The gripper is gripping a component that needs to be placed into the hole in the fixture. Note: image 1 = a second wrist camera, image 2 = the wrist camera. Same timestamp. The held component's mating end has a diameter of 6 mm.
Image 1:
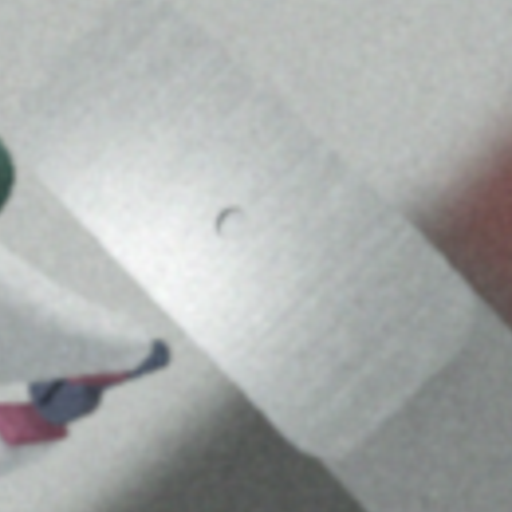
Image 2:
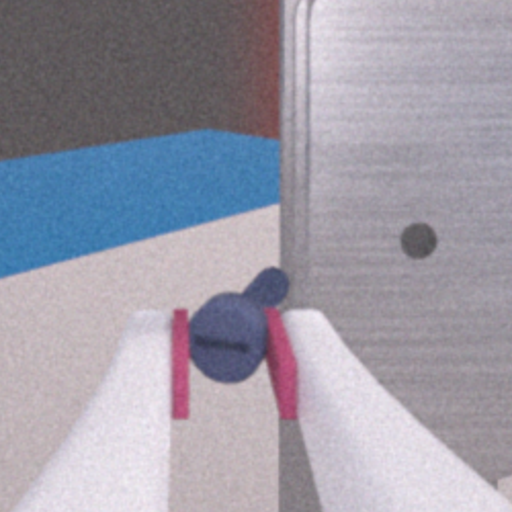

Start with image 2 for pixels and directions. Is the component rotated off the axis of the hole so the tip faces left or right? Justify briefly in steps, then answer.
Tip at (273, 282)
30 mm back along its center line: (225, 340)
If it were straight, that would be at (298, 358)
The difference has a component of 71.4 px left
At about 7.2 px/mm, that's 71.4 / 7.2 = 9.9 mm
Its rear end leans asin(9.9 / 30) = 19° that way, so its tip points right
=> Right
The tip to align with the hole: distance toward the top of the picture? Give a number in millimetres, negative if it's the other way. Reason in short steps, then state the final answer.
Tip at (273, 282), hole at (418, 240)
Gap along the axis ≈ 1.1 mm
Pushed straight in, it lands at (273, 280)
Its miss has a component of 39.8 px toward the bottom of the picture
Scale that way ≈ 5.59 px/mm
Offset = 39.8 / 5.59 = 7.1 mm
=> 7.1
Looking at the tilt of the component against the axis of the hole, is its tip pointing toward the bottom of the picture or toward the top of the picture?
Down
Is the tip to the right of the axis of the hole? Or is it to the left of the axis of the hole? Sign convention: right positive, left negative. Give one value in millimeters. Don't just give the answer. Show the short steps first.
Tip at (273, 282), hole at (418, 240)
Gap along the axis ≈ 1.1 mm
Pushed straight in, it lands at (273, 280)
Its miss has a component of 145.3 px left
Scale that way ≈ 5.67 px/mm
Offset = 145.3 / 5.67 = 25.6 mm
=> -25.6
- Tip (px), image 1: (158, 353)
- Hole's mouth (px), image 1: (233, 224)
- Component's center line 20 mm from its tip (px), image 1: (95, 376)
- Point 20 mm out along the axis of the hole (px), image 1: (208, 208)
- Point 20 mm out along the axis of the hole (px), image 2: (457, 279)
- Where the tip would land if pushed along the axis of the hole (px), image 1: (160, 353)
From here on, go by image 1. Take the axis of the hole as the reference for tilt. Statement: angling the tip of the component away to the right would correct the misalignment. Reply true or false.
false
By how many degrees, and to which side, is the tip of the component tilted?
16° to the right
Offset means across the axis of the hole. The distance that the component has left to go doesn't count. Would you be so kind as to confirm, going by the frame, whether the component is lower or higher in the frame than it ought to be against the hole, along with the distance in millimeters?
Lower, 22.9 mm
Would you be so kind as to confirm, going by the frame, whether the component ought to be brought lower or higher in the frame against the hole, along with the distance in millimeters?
Higher, 22.9 mm
